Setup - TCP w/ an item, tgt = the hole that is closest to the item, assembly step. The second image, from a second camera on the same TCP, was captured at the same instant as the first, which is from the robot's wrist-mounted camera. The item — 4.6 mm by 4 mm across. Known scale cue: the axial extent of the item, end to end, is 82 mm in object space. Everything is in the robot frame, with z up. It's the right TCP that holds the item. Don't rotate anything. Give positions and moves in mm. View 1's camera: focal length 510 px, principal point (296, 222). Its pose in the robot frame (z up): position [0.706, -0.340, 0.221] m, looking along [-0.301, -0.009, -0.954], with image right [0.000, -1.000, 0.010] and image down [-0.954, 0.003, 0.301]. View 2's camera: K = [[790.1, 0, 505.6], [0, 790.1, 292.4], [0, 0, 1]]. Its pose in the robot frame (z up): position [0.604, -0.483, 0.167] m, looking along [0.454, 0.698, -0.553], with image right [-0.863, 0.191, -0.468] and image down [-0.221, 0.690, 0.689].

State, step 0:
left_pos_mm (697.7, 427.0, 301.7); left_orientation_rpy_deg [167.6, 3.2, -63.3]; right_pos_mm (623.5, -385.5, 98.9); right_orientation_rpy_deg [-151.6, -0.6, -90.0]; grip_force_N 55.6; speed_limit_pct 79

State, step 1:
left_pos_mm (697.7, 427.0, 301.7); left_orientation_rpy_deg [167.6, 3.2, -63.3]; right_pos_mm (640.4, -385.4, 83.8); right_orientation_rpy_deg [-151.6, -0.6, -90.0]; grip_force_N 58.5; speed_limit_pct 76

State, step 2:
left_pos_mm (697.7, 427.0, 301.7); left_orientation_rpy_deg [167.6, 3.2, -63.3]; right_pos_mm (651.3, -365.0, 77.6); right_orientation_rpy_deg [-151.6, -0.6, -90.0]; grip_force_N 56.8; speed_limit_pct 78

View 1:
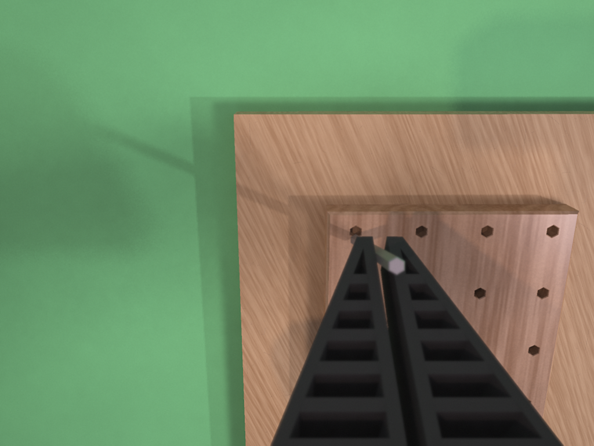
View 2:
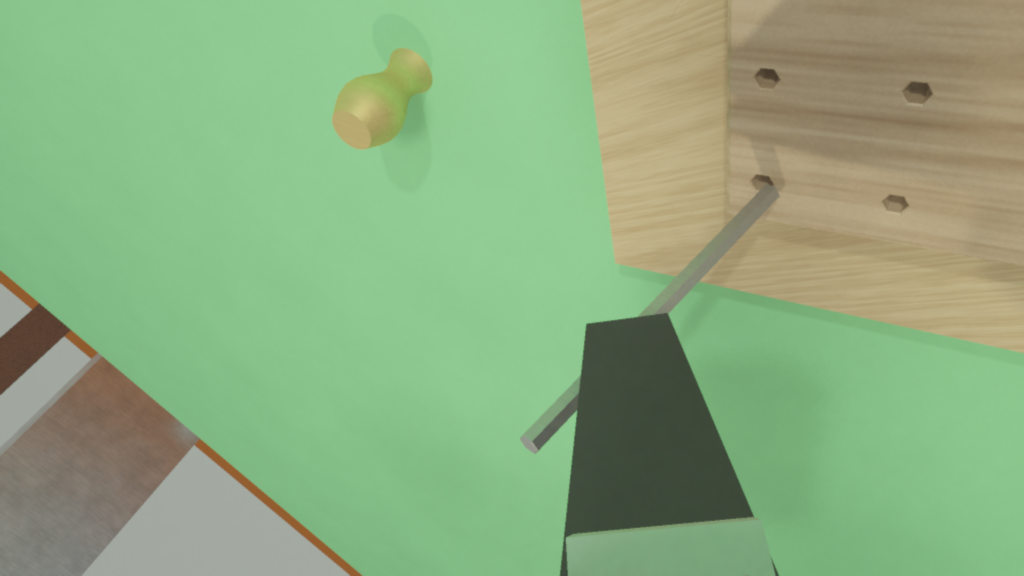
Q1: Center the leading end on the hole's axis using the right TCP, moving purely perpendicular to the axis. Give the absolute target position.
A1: (653.9, -365.2, 77.6)
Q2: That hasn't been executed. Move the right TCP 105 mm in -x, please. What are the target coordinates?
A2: (546.3, -365.0, 77.6)
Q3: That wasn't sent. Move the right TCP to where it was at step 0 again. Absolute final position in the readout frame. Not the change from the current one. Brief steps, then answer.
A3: Now at (651.3, -365.0, 77.6)
Move by (-27.8, -20.5, 21.3)
x: 651.3 - 27.8 = 623.5
y: -365.0 - 20.5 = -385.5
z: 77.6 + 21.3 = 98.9
Final answer: (623.5, -385.5, 98.9)
